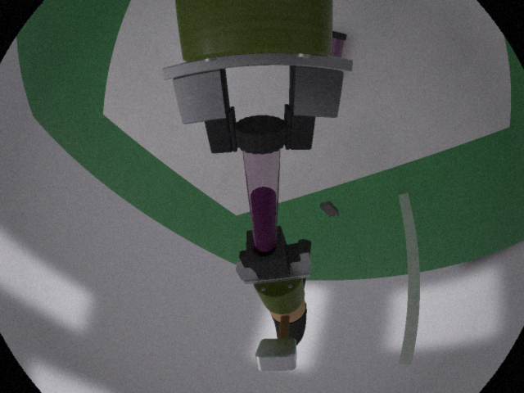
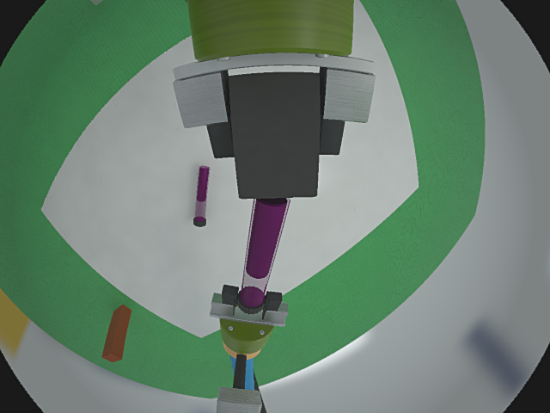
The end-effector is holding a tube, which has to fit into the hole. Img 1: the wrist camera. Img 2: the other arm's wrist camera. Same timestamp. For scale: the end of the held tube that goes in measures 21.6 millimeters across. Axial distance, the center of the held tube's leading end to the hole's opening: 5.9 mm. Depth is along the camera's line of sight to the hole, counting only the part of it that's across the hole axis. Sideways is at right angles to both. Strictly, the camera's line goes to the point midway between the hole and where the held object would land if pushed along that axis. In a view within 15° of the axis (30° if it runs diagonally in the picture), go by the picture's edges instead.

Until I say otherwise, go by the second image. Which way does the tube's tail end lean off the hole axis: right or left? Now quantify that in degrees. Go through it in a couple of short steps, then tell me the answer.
Tip at (272, 195)
50 mm back along its center line: (260, 255)
If it were straight, that would be at (275, 259)
The difference has a component of 15.0 px left
At about 1.38 px/mm, that's 15.0 / 1.38 = 10.9 mm
Its tail end leans asin(10.9 / 50) = 13° that way, so its tip points right
Answer: 13° left

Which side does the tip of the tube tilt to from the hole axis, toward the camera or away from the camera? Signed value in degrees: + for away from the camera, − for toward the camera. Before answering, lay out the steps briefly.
Tip at (272, 195)
50 mm back along its center line: (260, 255)
If it were straight, that would be at (275, 259)
The difference has a component of 3.3 px away from the camera
At about 0.92 px/mm, that's 3.3 / 0.92 = 3.6 mm
Its tail end leans asin(3.6 / 50) = 4° that way, so its tip points toward the camera
Answer: -4
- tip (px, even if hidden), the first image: (265, 242)
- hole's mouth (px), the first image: (264, 245)
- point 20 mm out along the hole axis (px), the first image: (259, 236)
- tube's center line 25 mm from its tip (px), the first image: (264, 228)
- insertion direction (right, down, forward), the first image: [0.26, 0.61, 0.75]
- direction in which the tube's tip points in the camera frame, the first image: [0.04, 0.69, 0.72]
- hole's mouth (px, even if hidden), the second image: (276, 186)
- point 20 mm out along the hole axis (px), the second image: (277, 216)
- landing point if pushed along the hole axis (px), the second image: (272, 186)
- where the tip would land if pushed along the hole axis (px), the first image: (266, 244)
